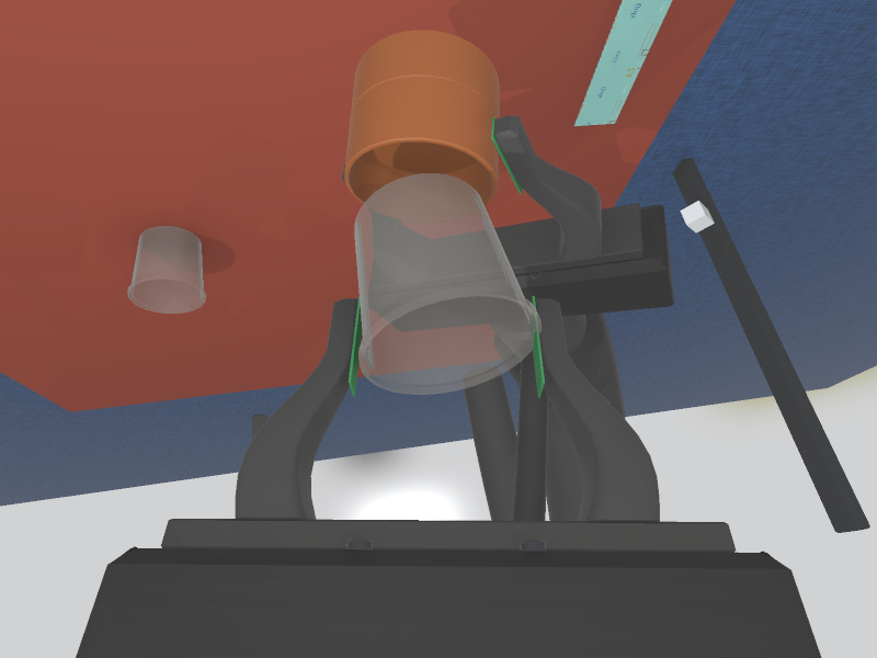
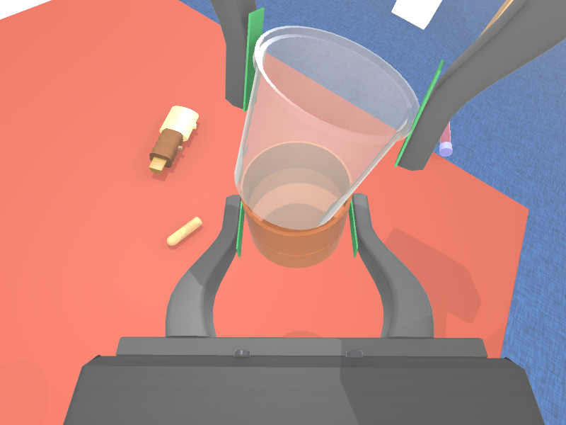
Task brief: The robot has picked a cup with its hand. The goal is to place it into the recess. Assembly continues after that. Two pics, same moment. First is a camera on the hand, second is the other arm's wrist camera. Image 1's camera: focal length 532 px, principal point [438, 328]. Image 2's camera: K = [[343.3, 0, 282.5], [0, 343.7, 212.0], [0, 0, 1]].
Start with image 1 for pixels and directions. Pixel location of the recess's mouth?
[421, 186]
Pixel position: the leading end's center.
[420, 225]
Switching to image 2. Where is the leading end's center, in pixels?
[288, 183]
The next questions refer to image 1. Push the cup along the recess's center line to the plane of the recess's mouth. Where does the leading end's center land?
[422, 198]
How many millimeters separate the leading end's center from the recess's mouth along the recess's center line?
9.6 mm
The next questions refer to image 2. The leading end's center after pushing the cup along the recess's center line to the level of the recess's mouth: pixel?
[288, 197]
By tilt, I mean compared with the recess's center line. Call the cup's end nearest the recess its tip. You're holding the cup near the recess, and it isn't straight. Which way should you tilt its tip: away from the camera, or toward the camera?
away
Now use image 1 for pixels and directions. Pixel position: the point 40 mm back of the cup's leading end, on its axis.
[447, 332]
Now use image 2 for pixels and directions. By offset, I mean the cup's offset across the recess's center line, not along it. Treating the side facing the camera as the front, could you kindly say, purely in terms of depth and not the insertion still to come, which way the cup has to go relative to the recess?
Toward the back
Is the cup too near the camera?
Yes
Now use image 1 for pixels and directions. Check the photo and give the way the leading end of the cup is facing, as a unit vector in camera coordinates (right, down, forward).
[-0.20, -0.82, 0.53]
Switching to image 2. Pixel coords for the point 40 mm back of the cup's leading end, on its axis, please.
[332, 94]
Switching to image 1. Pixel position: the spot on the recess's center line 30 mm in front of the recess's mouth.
[415, 278]
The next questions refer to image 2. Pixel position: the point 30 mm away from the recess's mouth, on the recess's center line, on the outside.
[295, 133]
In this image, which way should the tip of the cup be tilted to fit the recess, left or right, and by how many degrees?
Right, 20 degrees
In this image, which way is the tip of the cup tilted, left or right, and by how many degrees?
Left, 20 degrees
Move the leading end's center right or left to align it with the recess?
right
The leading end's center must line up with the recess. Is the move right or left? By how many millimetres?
right, 3.0 mm
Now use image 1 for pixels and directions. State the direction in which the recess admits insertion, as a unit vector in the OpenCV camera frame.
[0.05, -0.96, 0.29]
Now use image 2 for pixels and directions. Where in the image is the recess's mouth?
[296, 184]
